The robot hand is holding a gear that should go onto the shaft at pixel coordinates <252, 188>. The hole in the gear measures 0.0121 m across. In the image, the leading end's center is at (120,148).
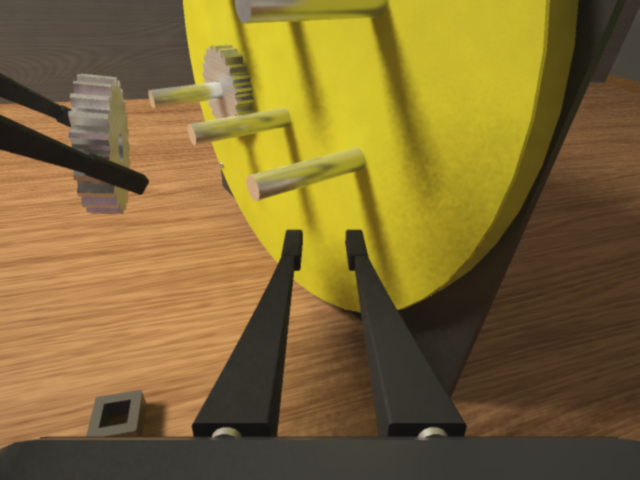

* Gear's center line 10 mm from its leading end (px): (95,146)
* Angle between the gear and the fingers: 37°
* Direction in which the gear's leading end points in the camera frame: [0.95, -0.01, 0.32]
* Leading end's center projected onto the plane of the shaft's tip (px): (208,131)
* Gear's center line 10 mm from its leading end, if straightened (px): (95,152)
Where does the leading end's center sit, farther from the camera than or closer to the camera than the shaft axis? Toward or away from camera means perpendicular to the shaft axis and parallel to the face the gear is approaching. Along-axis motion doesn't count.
Farther
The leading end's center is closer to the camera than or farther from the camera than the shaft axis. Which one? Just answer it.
Farther
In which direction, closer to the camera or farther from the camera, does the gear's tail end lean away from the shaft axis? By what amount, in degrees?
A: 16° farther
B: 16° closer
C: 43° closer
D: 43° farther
A
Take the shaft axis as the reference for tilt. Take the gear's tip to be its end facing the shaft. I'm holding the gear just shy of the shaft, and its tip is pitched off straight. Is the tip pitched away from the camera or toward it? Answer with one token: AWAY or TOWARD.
TOWARD
